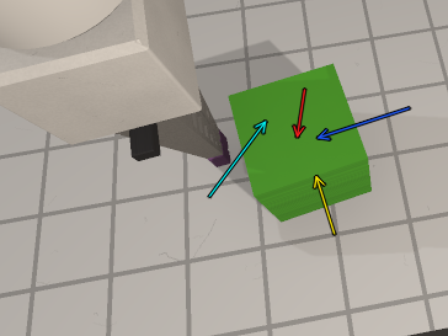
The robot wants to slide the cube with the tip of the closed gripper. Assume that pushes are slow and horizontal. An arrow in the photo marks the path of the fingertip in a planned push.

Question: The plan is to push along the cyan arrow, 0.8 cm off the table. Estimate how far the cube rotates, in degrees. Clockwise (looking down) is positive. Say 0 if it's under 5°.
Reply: 24
